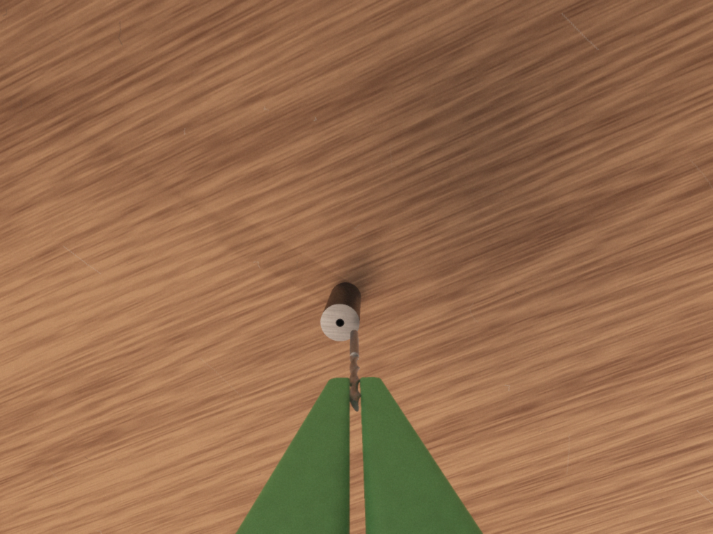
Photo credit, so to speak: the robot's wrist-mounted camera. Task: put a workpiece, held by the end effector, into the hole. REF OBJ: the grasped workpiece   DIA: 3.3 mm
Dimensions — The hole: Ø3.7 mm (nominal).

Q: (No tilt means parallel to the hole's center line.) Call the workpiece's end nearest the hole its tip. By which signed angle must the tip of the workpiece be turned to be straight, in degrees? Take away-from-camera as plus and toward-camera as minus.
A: -4°
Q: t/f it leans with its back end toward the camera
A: true
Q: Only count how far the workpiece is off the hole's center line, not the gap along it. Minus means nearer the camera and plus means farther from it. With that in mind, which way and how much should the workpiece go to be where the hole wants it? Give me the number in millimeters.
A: -1.0 mm
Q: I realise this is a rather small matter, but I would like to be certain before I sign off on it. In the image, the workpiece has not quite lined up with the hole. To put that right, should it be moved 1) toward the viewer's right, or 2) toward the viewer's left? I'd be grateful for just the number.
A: 2
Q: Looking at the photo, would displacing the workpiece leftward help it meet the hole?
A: Yes
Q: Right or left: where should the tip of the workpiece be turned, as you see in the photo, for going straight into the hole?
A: right
